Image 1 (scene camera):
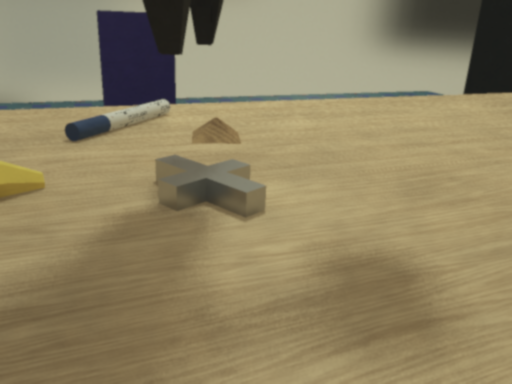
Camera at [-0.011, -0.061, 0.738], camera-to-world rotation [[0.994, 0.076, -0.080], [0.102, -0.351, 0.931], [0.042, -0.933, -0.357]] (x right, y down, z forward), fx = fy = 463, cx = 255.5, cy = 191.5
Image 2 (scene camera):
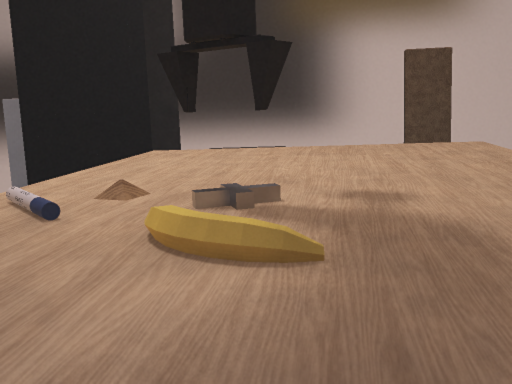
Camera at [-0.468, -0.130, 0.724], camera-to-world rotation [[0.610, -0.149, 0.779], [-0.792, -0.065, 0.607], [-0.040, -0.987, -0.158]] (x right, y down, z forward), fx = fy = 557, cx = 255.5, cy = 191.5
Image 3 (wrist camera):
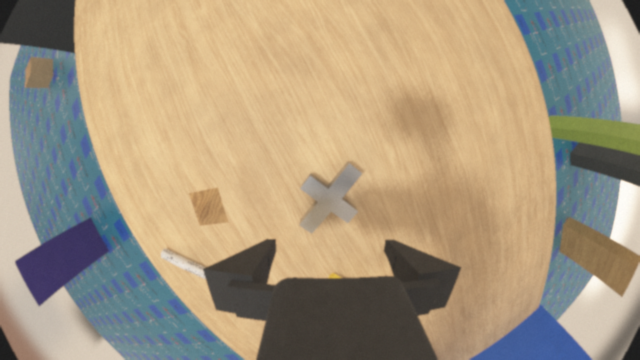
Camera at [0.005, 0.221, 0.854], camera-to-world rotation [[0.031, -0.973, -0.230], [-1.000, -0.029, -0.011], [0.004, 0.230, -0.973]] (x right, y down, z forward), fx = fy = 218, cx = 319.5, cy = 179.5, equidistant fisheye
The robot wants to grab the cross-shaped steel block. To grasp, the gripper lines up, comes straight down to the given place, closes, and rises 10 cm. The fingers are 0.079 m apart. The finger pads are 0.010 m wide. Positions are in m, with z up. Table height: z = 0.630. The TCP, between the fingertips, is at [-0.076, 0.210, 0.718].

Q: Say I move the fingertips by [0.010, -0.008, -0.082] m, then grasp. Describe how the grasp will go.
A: It's held firmly, and lifts cleanly.

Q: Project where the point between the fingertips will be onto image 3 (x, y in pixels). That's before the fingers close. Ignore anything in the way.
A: [334, 198]
